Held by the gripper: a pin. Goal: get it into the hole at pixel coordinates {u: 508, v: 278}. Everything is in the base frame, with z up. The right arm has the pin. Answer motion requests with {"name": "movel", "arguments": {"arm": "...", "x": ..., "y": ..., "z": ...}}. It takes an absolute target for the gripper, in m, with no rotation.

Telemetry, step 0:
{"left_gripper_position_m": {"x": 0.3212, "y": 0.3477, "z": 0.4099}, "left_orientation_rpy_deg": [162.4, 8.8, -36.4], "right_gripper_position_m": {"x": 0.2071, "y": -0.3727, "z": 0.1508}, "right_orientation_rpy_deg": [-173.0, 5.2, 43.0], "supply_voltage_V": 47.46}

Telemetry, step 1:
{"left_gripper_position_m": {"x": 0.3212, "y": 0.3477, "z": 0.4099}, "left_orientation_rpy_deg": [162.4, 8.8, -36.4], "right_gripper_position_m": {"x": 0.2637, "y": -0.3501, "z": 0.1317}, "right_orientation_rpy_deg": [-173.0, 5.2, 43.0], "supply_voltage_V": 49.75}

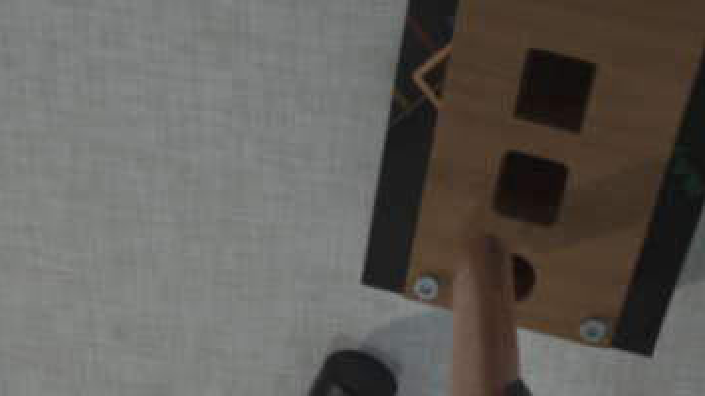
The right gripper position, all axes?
{"x": 0.2637, "y": -0.3501, "z": 0.1317}

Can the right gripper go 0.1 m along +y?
{"name": "movel", "arguments": {"arm": "right", "x": 0.2637, "y": -0.2501, "z": 0.1317}}
